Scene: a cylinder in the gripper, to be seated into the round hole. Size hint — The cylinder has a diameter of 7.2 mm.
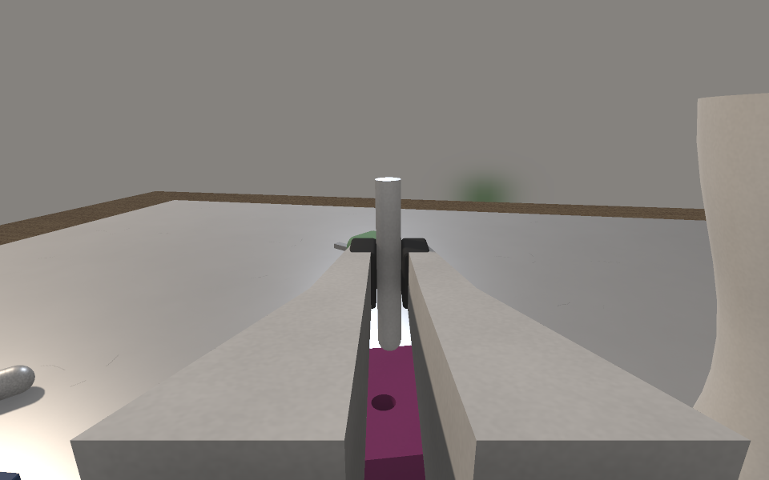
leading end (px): (389, 349)
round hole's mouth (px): (383, 402)
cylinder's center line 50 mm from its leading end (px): (388, 191)
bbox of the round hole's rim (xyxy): [371, 394, 395, 410]
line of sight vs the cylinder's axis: 58 deg
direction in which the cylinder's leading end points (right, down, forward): [0.02, 0.96, 0.29]
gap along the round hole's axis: 21 mm
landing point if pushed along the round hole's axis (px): (390, 405)

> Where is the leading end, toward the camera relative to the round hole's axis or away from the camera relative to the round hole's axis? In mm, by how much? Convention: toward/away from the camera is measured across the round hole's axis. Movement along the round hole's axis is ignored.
toward, 2 mm

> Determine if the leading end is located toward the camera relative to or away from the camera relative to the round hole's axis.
toward

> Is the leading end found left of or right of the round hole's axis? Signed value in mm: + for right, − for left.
2

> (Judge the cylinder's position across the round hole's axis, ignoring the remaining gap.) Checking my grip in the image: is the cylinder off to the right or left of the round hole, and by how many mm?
Right, 2 mm

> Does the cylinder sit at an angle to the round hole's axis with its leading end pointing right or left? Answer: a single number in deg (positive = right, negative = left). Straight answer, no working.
0
